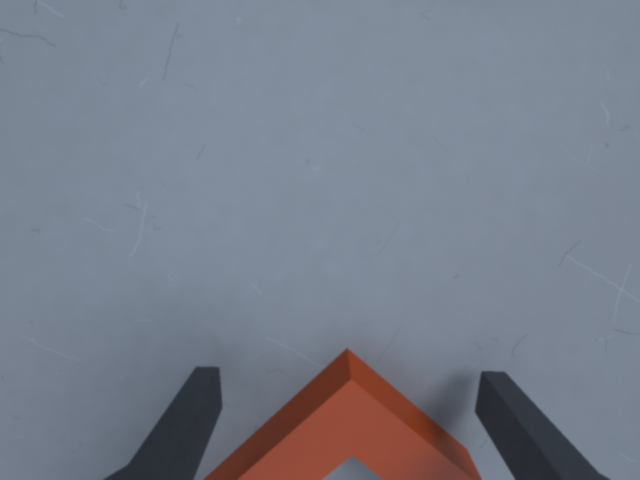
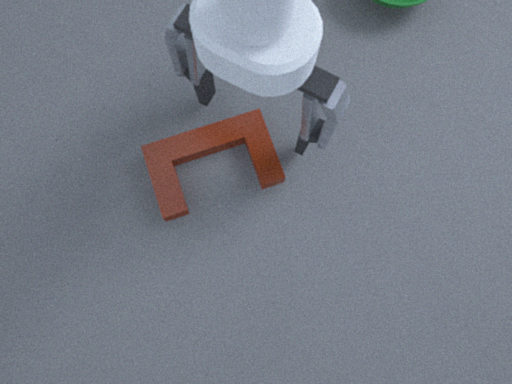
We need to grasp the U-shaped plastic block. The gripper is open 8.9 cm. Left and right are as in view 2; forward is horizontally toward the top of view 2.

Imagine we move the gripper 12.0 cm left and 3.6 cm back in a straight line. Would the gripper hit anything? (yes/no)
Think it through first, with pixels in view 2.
Path of the gripper's tip: (254, 121) to (118, 158)
Height above the table: 1.0 cm to 1.0 cm
After 1.8 cm, a finger hits the U-shaped plastic block at (275, 156).
Answer: yes
